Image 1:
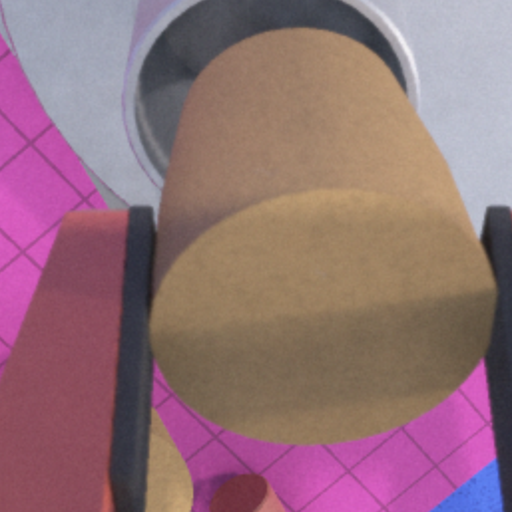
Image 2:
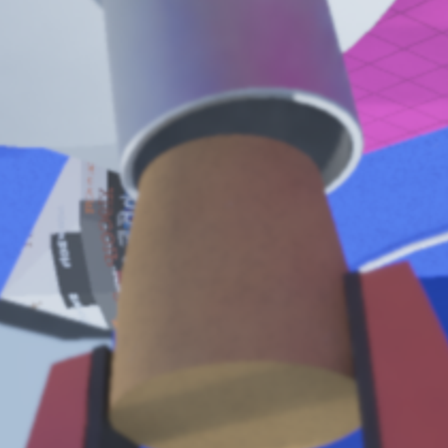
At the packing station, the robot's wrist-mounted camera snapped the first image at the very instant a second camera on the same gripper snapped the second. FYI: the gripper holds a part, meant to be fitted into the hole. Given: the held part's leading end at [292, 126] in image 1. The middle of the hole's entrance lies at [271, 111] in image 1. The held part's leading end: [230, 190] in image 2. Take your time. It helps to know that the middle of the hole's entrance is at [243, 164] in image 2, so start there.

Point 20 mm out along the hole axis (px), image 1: [272, 207]
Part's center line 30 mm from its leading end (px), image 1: [321, 310]
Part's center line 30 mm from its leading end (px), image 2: [241, 397]
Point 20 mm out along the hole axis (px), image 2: [266, 297]
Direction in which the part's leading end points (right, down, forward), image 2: [-0.02, -0.91, 0.42]
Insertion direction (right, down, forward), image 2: [-0.12, -0.92, 0.36]
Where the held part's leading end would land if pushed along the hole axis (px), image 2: [227, 169]
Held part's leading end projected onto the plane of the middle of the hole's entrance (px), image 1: [292, 112]
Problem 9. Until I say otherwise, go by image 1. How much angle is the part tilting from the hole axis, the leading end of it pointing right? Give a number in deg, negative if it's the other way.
-4
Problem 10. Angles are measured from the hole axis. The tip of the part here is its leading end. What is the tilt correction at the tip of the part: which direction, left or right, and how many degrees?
Right, 4°
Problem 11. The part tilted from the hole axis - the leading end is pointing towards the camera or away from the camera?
Towards
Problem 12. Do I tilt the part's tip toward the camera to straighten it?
No.
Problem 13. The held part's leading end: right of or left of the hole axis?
Right
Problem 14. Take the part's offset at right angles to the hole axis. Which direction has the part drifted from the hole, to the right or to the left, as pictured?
It has drifted to the right.
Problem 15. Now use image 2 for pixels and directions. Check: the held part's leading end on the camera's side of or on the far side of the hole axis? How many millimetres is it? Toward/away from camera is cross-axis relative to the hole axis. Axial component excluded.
Far side, 0.6 mm
